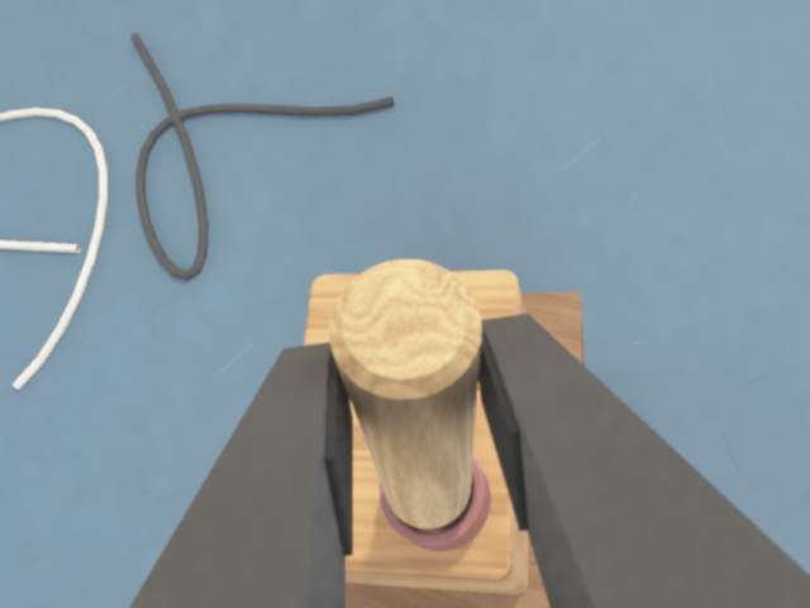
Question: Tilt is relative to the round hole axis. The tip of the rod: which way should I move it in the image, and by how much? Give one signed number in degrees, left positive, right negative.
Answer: -9°

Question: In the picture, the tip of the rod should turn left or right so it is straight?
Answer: right

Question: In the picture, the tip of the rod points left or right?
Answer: left

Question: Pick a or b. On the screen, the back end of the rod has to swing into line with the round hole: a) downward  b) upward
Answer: a

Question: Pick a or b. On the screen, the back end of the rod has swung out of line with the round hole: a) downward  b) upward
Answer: b
